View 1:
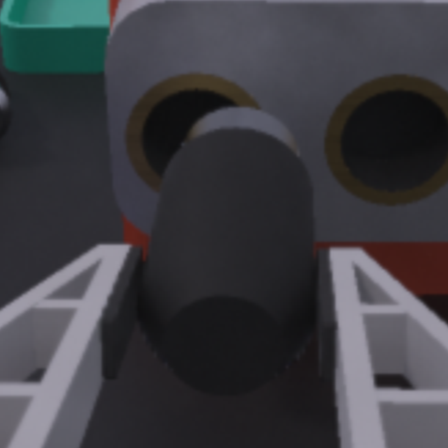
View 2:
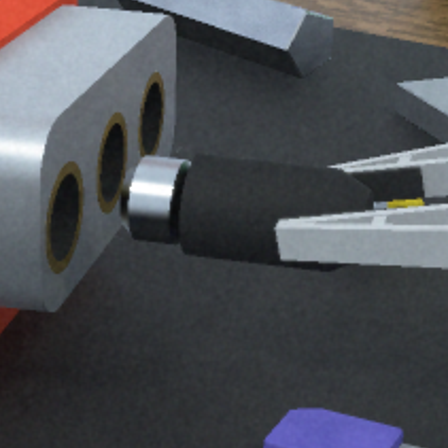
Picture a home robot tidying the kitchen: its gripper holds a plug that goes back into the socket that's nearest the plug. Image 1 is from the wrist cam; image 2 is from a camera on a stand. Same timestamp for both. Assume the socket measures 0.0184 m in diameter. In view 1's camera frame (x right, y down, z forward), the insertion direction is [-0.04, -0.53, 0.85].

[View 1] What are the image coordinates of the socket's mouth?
x=198, y=141
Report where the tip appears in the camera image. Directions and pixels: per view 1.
x=240, y=154
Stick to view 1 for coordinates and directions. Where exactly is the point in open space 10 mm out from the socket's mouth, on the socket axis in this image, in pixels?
x=195, y=168
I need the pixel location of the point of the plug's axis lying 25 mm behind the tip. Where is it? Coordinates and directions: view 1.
x=233, y=235
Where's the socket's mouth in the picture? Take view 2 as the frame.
x=65, y=217
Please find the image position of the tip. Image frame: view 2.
x=129, y=196
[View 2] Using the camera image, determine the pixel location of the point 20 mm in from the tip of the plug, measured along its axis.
x=222, y=207
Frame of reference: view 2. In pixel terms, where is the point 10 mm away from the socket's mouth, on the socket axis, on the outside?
x=112, y=222
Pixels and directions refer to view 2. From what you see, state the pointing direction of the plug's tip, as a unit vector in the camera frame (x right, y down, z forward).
[-0.99, -0.11, 0.08]
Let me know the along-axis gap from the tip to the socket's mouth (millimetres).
11.6 mm
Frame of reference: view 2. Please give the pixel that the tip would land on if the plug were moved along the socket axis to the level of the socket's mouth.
x=76, y=190
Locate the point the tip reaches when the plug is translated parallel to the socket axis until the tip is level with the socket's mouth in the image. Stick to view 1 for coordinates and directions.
x=241, y=123
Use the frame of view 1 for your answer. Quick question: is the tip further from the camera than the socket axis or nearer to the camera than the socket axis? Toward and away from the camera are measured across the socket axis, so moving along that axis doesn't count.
nearer
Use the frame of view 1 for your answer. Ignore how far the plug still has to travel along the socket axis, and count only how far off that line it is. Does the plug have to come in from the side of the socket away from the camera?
No
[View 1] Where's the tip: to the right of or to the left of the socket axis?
right
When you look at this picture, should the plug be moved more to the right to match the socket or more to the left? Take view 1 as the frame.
left
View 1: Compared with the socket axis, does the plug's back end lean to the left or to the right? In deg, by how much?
left, 2 degrees
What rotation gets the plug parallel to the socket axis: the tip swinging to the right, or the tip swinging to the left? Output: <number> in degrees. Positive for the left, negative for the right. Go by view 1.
2
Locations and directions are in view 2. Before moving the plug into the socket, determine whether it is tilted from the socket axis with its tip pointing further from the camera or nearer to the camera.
further
